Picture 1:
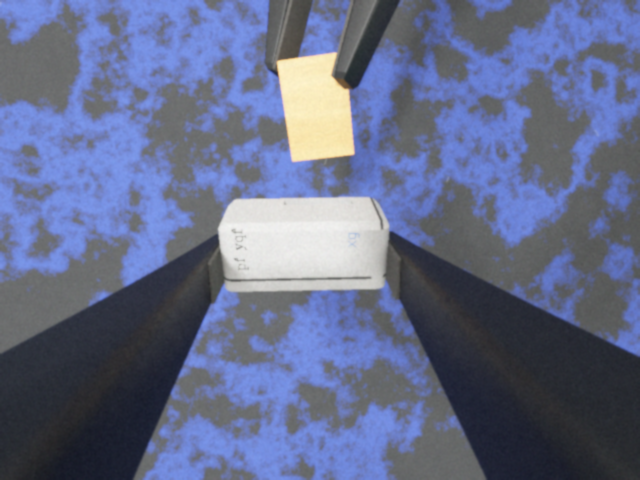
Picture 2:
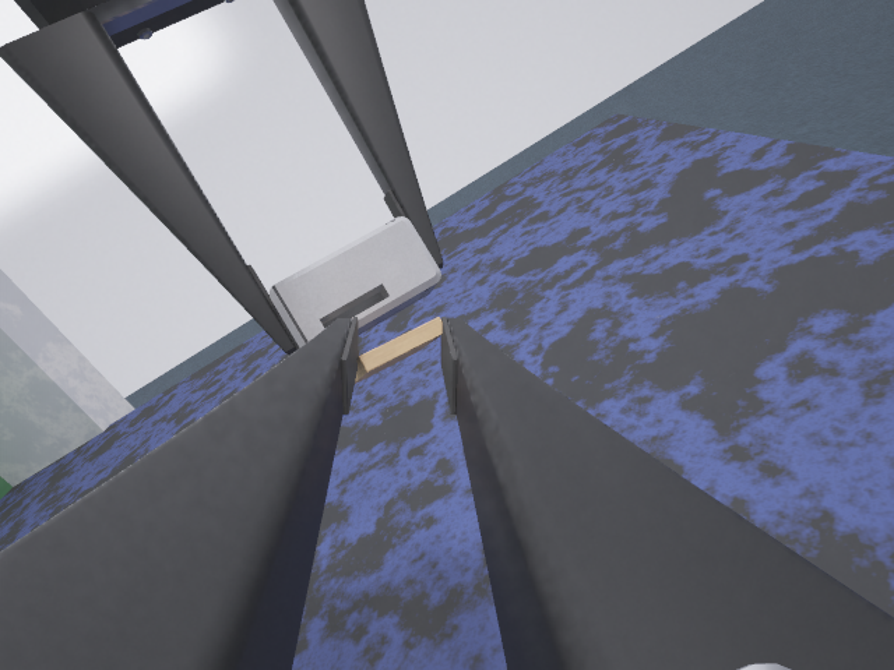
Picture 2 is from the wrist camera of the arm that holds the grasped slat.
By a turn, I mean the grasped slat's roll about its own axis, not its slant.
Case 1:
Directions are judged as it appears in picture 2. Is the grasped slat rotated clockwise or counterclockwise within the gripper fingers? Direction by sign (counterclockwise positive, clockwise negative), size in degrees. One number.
28
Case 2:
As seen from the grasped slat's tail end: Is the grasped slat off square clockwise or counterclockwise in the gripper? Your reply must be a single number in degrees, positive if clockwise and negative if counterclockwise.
-28
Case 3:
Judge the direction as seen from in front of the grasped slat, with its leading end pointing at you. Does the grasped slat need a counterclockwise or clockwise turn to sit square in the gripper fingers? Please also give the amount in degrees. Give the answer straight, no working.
counterclockwise, 28°
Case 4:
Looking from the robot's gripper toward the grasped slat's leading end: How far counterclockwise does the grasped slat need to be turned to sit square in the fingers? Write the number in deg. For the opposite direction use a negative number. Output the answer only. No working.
-28
